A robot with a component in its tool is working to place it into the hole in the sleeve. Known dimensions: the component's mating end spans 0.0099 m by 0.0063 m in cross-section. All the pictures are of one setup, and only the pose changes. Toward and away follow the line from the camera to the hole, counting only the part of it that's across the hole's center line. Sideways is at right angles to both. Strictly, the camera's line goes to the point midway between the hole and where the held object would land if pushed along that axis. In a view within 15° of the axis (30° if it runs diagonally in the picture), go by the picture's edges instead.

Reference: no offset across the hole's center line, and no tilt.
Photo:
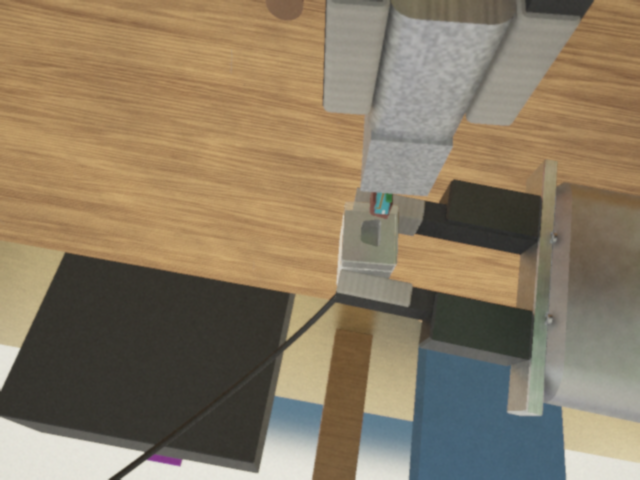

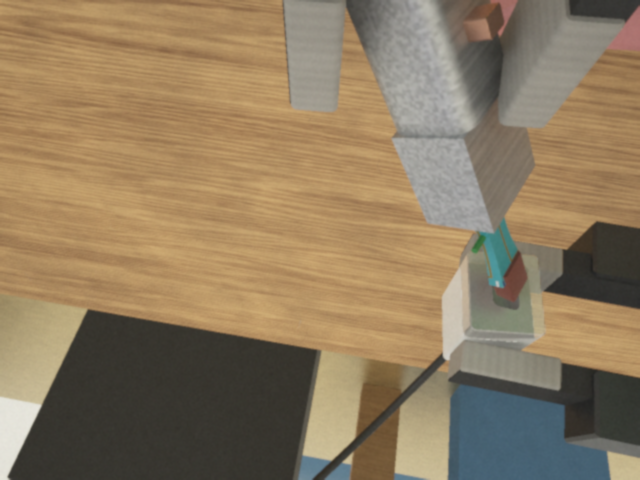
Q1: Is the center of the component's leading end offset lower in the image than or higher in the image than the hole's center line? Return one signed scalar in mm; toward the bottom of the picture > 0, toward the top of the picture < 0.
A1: 0

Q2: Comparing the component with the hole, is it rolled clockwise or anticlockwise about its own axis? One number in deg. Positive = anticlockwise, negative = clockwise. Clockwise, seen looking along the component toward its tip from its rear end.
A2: -28
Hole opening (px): x=505, y=291
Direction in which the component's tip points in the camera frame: [0.42, 0.69, 0.58]
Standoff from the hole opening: 4 mm

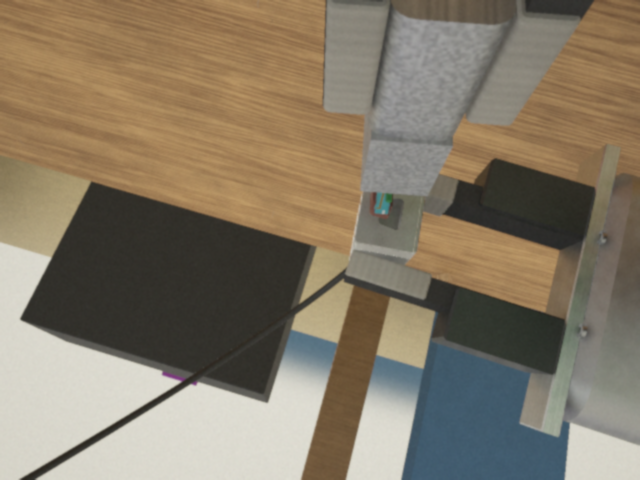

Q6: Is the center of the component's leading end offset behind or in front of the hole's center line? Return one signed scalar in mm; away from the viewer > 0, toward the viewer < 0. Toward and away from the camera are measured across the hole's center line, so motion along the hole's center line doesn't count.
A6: 1

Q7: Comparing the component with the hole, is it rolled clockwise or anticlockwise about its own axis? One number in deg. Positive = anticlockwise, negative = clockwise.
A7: 6
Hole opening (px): x=391, y=212
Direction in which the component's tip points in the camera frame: [-0.01, 0.33, 0.94]
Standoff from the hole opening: 1 mm
